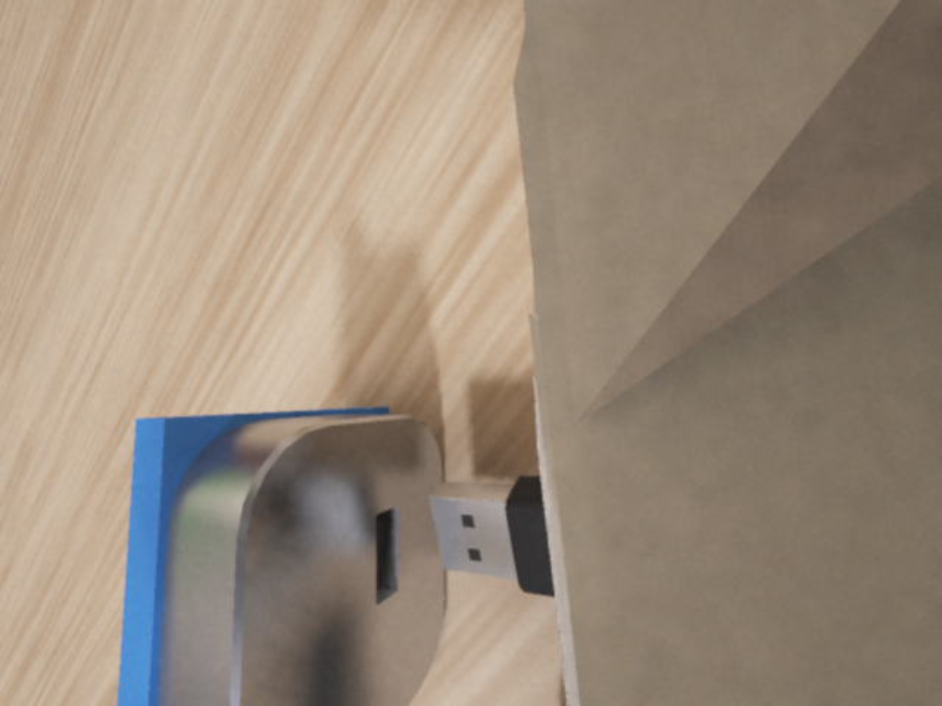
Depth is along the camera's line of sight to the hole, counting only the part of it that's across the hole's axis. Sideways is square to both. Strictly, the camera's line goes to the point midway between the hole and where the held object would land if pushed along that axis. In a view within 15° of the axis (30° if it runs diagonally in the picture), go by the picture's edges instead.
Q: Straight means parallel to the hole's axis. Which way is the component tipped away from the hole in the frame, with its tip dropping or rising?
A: dropping
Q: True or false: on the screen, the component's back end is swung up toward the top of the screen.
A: True
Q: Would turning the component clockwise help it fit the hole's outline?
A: Yes.
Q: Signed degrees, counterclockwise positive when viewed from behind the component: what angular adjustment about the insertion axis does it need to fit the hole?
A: -19
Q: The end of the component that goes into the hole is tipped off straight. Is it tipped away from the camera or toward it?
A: toward
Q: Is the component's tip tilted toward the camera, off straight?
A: Yes.
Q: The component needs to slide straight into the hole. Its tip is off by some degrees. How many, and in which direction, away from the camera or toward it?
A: 3 degrees, toward the camera.
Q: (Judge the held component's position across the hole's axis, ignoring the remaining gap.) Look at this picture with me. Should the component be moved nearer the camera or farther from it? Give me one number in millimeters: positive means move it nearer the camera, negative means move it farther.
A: +2.2 mm
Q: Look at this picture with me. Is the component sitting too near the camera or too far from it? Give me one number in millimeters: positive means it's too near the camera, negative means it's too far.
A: -2.2 mm
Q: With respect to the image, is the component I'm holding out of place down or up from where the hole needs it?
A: up
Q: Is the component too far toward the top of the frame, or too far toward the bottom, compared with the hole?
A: Too far toward the top
